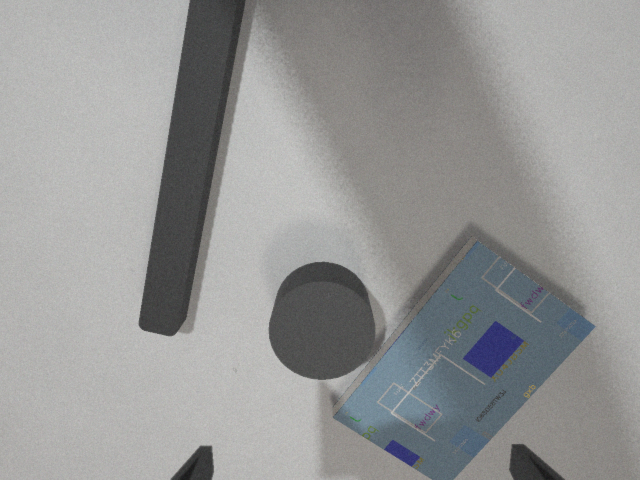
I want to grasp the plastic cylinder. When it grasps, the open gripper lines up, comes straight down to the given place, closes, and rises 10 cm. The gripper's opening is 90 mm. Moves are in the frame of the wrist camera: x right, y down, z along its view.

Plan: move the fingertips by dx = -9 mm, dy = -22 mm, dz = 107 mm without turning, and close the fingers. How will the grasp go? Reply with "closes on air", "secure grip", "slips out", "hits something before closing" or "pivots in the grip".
secure grip

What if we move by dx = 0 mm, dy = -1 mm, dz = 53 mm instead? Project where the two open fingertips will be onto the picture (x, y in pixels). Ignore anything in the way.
[242, 398] and [460, 397]

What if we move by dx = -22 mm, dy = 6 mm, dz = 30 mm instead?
[171, 436] and [416, 434]
